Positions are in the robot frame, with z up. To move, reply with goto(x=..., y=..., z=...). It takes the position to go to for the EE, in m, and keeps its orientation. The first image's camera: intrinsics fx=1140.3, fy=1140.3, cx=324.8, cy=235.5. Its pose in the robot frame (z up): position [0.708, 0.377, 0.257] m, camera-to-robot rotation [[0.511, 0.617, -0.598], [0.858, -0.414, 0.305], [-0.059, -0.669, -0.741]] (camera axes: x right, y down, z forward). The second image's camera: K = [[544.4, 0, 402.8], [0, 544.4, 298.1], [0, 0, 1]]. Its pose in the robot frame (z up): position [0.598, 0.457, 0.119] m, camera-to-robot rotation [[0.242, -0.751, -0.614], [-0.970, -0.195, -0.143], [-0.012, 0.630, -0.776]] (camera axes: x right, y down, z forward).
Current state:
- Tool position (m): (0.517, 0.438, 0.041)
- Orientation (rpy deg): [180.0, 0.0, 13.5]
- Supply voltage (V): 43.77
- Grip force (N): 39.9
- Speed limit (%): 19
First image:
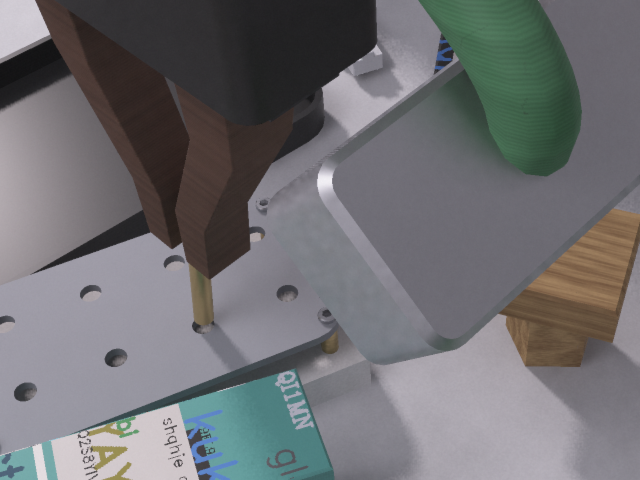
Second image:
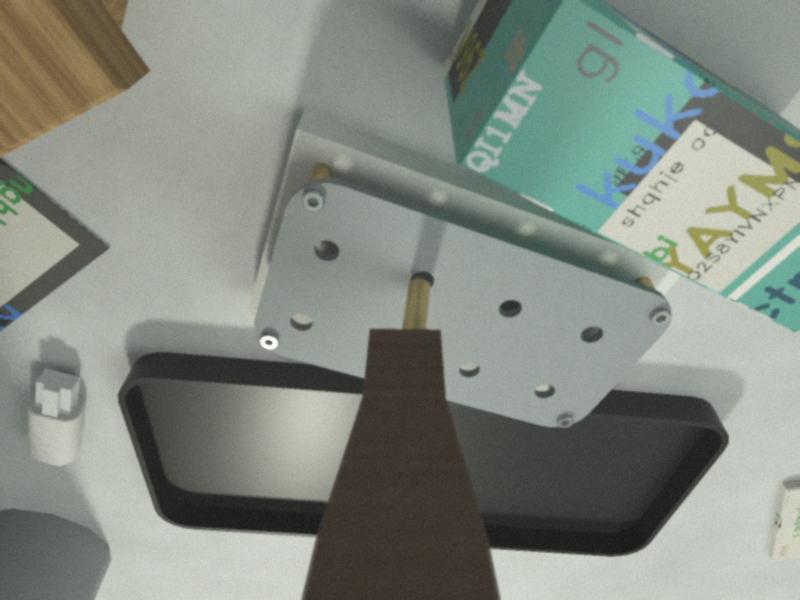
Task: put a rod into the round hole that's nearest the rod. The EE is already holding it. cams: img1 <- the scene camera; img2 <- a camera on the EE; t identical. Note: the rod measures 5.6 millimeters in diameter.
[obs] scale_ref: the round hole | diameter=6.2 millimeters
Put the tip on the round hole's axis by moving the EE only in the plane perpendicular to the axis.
goto(x=0.517, y=0.437, z=0.041)
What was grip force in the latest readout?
39.9 N
